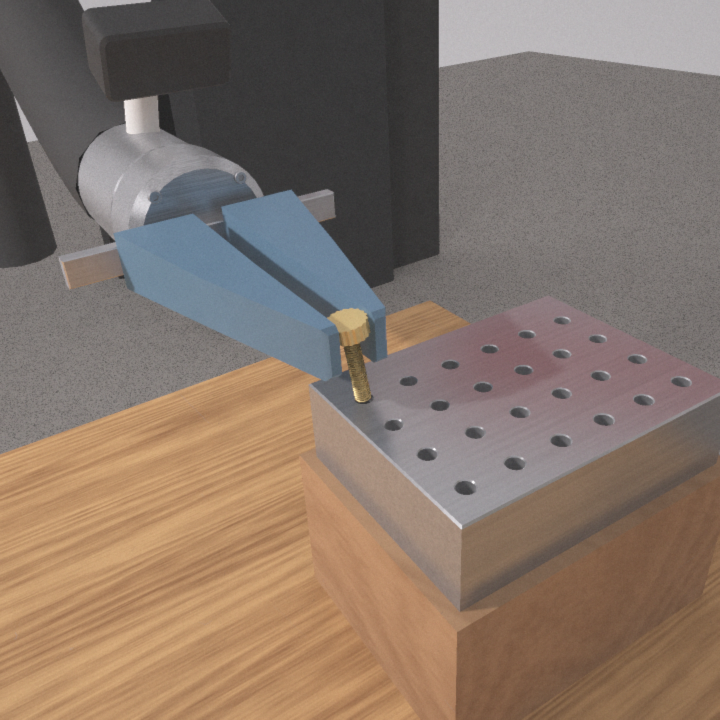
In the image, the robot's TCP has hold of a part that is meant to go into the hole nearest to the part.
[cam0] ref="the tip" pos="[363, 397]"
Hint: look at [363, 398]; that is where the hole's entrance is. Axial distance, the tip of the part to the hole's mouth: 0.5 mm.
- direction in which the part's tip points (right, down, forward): [0.18, 0.80, 0.57]
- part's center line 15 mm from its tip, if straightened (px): [360, 353]
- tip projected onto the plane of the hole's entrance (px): [363, 398]
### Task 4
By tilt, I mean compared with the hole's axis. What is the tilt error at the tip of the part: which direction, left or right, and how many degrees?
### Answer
Right, 7°
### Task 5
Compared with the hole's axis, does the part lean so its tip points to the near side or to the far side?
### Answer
far side
